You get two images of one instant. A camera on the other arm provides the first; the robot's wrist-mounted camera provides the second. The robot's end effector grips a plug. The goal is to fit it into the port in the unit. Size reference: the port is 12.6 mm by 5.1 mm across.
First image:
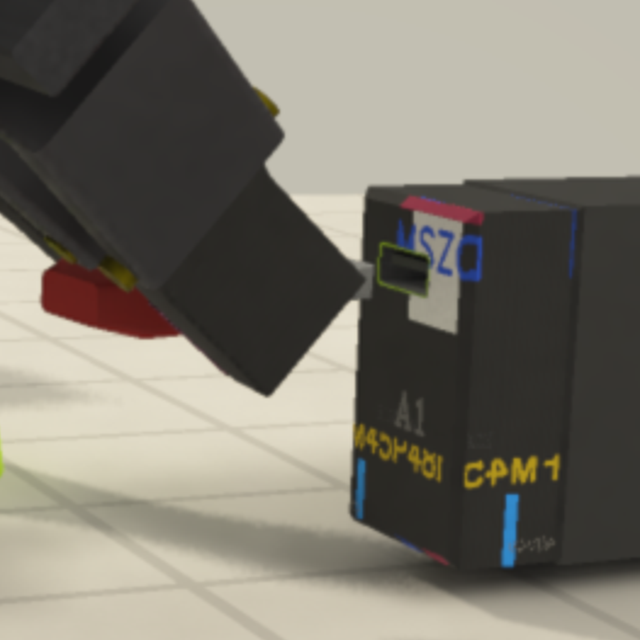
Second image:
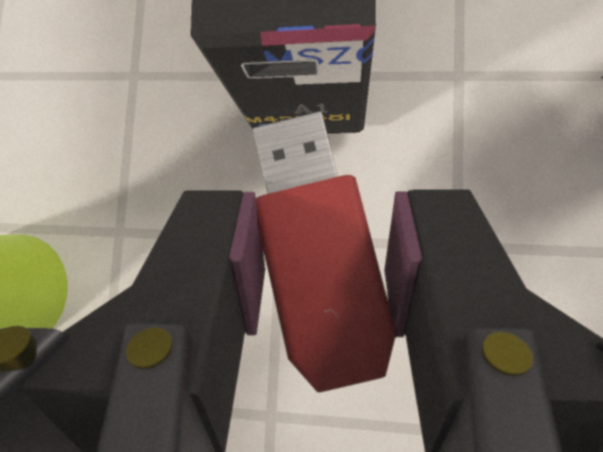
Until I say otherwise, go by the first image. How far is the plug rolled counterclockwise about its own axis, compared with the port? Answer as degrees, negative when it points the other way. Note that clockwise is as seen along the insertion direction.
-3
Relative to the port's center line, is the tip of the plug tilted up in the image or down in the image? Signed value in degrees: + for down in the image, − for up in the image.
-2
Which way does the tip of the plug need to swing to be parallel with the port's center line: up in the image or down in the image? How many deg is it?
down, 2°
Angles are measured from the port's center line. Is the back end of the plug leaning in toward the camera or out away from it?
toward
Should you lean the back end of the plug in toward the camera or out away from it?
away
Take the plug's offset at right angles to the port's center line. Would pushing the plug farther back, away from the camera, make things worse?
No
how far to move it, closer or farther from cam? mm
farther, 1.2 mm
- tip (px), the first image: (342, 273)
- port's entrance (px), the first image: (403, 269)
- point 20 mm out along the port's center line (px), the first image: (269, 274)
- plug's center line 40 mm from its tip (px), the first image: (96, 295)
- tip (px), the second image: (287, 123)
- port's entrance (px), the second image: (281, 69)
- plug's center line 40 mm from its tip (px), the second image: (344, 355)
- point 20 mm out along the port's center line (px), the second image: (279, 181)
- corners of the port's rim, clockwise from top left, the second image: (242, 63), (315, 60), (318, 74), (249, 77)
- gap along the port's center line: 10.0 mm
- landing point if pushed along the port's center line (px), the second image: (288, 68)
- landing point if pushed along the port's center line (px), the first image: (408, 270)
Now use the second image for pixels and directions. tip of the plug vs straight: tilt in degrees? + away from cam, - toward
+2°
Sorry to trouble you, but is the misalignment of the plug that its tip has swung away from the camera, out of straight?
Yes
